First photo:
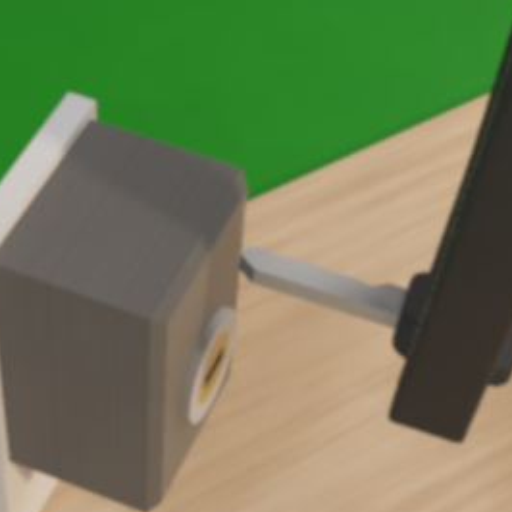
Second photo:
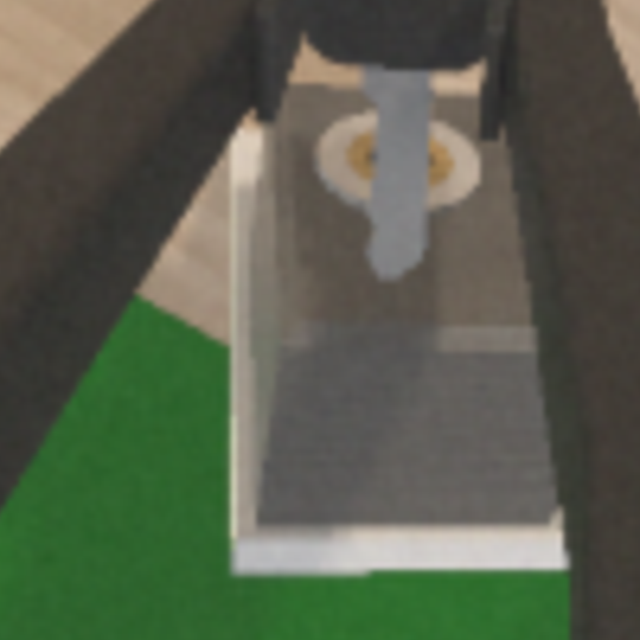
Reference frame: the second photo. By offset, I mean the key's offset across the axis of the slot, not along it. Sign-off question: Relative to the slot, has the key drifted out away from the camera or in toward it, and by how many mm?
In toward the camera, 25 mm
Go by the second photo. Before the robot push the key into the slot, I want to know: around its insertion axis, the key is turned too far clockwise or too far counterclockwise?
Too far clockwise
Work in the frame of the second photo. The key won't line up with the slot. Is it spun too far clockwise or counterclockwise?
It's spun 11.4° too far clockwise.
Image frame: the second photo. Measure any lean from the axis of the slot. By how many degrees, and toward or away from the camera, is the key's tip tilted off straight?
3.5 degrees, toward the camera.
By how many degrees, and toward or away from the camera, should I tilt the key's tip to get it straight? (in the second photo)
3.5 degrees, away from the camera.
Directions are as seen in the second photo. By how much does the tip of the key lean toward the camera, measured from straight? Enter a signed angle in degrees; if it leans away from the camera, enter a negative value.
3.5°
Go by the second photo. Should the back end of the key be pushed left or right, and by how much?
Right, 6.3°
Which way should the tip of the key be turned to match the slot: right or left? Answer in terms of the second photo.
Left
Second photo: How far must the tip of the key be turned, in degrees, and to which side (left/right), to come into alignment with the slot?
6.3 degrees, left
